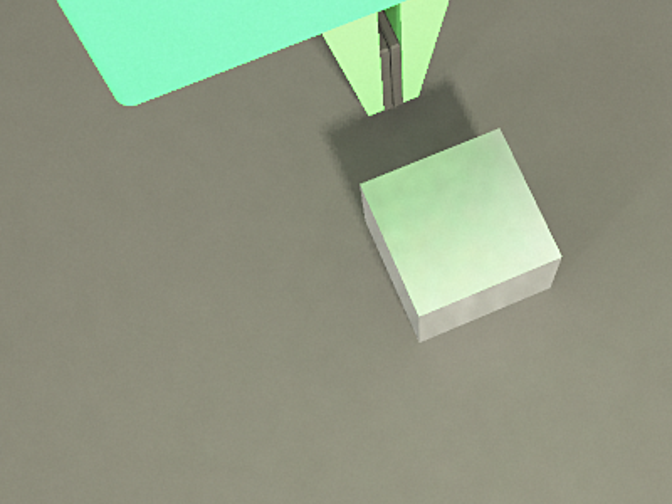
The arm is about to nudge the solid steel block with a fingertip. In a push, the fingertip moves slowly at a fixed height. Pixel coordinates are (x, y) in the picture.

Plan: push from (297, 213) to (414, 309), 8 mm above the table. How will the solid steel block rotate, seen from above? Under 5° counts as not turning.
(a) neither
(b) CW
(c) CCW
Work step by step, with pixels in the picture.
In the picture, it goes mostly right.
The center of mass is at (458, 238).
The push's line passes below the center of mass.
Pushing right, below the center of mass, turns it counterclockwise.
Answer: c
